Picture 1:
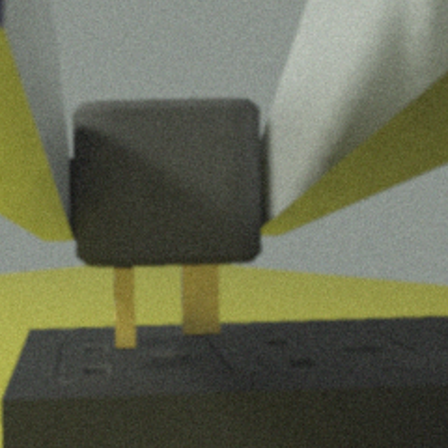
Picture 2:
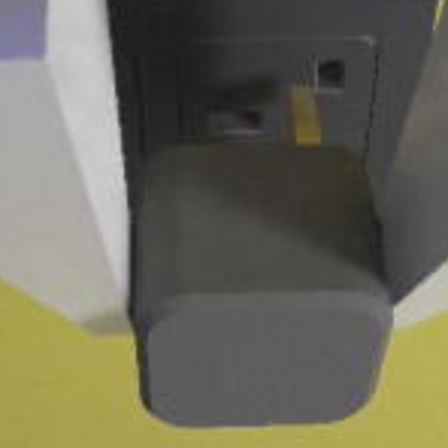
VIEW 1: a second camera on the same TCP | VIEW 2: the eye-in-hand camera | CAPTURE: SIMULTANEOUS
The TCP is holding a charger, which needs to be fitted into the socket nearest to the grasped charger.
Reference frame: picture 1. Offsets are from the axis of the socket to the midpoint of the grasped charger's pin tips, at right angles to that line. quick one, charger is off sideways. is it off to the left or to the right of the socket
to the right
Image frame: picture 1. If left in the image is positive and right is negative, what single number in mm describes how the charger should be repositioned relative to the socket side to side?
+6.3 mm
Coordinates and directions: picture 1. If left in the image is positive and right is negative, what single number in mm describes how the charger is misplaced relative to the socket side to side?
-6.3 mm
